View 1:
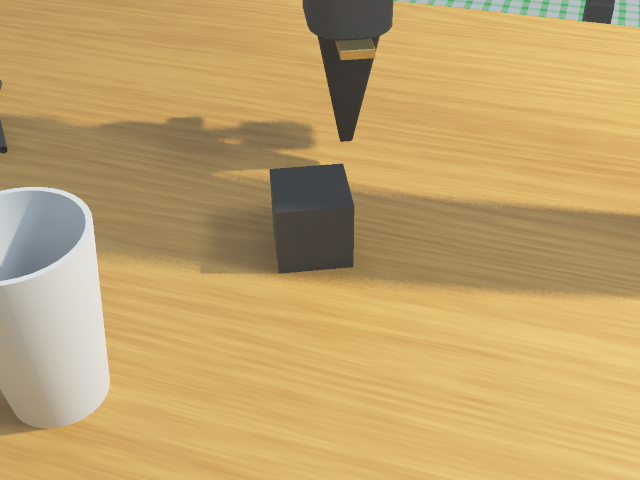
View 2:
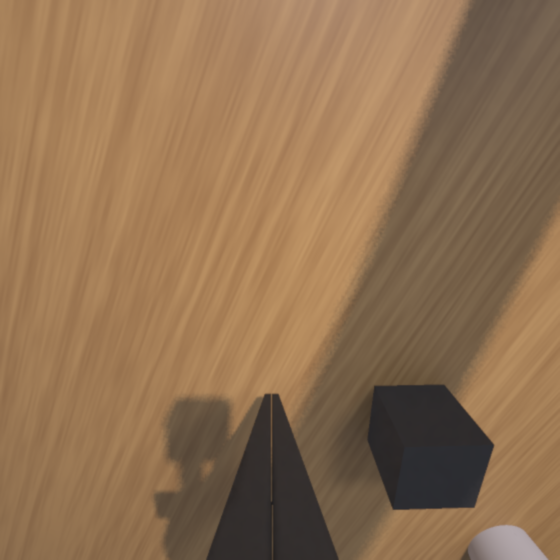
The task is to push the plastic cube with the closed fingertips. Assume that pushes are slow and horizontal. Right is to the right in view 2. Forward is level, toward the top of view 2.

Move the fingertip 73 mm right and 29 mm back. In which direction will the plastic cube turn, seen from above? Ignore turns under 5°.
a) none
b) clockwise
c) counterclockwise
a

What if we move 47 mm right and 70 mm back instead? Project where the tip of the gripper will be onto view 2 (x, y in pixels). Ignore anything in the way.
(345, 486)

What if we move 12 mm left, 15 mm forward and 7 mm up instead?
(248, 385)

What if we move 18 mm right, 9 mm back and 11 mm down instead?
(301, 396)
